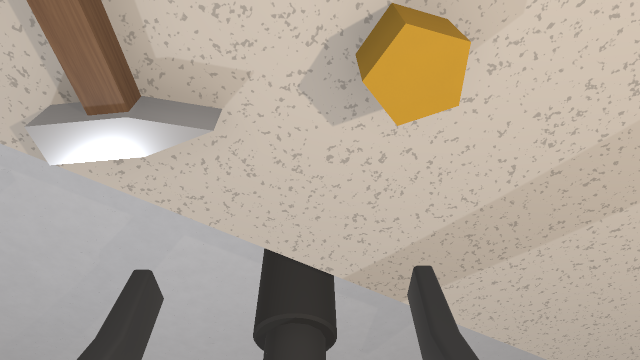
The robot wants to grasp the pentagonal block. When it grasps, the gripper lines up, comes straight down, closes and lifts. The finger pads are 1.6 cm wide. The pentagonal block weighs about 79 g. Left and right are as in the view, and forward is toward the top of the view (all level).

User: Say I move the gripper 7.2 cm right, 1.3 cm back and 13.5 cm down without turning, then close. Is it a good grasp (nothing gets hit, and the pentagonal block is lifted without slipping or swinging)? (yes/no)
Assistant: no

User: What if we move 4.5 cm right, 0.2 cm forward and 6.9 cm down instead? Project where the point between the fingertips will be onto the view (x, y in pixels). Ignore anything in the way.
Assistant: (393, 153)

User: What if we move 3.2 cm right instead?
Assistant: (387, 282)

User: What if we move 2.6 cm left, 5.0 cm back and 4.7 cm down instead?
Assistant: (243, 267)

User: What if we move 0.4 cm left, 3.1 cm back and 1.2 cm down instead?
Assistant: (281, 308)
